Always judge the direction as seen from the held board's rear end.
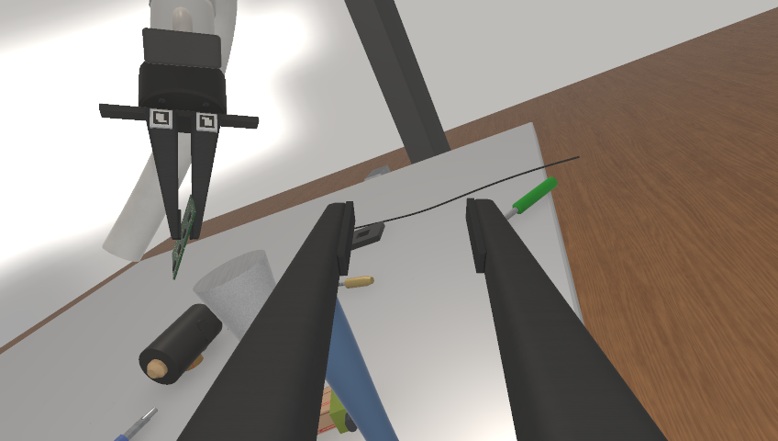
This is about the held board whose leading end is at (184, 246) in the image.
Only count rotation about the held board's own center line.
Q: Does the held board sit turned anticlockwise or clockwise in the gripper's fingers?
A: Anticlockwise
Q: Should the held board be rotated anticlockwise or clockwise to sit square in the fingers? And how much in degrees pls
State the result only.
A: Clockwise, 15°
